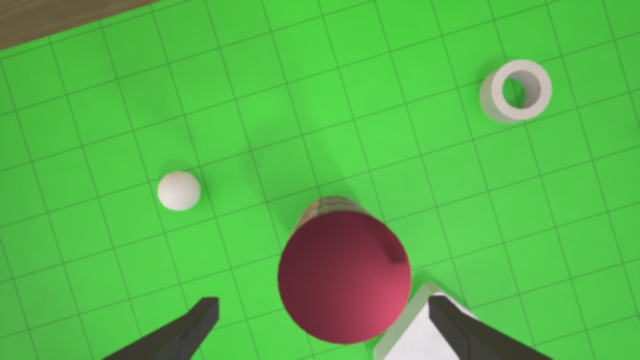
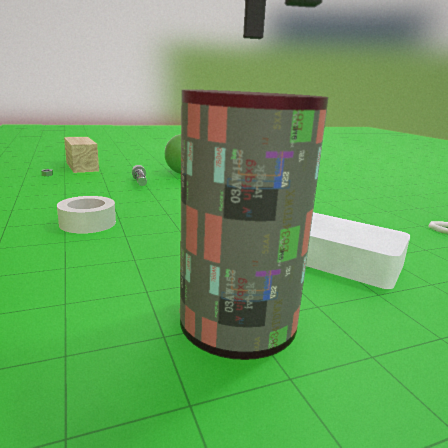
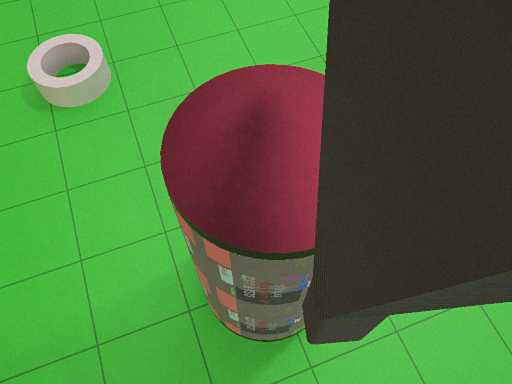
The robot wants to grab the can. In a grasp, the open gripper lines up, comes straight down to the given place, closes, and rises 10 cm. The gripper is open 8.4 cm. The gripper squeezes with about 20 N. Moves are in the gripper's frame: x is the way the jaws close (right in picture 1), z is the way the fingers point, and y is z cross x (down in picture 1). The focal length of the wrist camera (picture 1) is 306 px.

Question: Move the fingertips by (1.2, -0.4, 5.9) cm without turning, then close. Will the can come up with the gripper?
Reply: Yes

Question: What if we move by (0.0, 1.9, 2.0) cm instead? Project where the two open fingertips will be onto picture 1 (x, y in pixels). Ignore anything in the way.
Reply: (234, 330) and (413, 329)

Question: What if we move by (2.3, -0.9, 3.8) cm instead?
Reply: (286, 259) and (446, 258)
